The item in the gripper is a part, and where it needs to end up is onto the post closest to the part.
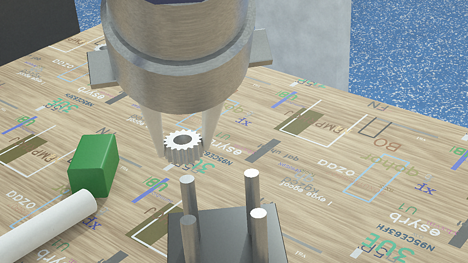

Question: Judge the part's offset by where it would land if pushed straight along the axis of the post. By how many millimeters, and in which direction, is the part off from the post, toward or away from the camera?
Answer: 3 mm toward the camera

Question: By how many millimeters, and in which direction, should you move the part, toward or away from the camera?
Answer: 3 mm away from the camera

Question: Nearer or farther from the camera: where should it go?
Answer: farther
